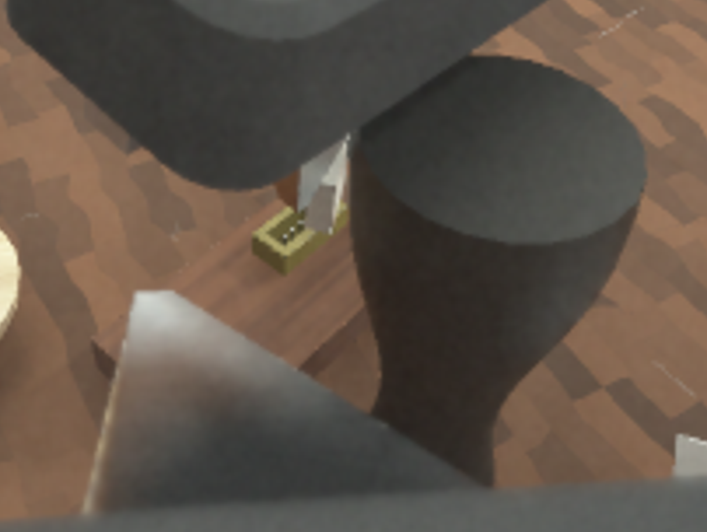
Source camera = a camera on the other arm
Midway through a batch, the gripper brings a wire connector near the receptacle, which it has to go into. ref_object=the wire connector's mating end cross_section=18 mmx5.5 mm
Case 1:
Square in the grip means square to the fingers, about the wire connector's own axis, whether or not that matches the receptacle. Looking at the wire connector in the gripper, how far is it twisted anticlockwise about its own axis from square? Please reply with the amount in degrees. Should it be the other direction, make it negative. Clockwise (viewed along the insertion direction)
+29

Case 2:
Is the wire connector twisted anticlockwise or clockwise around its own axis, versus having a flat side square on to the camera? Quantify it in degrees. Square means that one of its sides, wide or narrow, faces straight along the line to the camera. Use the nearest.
8° clockwise

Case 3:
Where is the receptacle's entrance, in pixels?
(300, 219)

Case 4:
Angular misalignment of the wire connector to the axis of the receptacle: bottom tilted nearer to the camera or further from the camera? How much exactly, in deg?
0°

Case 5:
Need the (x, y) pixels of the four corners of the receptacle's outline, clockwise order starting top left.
(265, 233), (316, 193), (334, 205), (284, 246)

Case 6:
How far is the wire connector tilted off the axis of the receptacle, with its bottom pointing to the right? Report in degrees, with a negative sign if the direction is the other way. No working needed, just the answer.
0

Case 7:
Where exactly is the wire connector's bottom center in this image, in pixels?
(326, 201)

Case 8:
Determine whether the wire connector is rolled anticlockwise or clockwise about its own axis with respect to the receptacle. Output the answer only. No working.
anticlockwise

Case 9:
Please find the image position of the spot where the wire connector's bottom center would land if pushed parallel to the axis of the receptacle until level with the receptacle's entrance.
(320, 274)

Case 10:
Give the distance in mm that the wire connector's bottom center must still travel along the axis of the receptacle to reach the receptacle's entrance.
23.9 mm

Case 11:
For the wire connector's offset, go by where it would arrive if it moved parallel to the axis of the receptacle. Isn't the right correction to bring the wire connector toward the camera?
No

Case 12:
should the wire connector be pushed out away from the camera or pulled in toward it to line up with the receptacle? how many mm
pushed out away from the camera, 16.9 mm

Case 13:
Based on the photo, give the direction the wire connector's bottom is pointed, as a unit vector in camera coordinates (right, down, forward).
[-0.01, 0.74, 0.67]

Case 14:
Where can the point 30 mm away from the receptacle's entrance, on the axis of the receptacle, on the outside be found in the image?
(305, 125)
